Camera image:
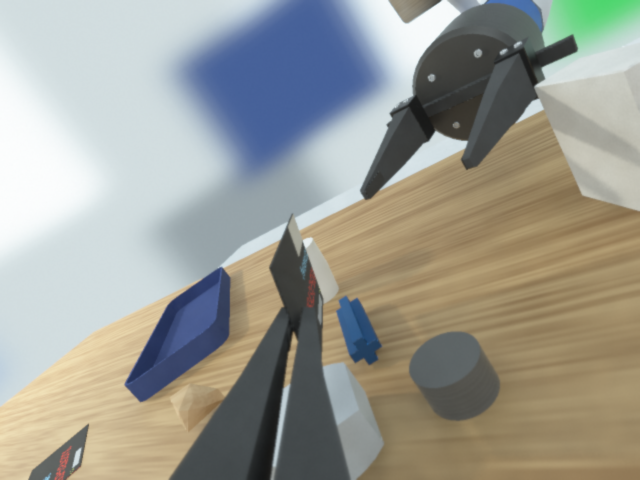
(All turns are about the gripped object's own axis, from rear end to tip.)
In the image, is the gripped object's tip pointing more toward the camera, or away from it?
away
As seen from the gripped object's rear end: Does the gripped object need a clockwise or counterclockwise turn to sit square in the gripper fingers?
clockwise
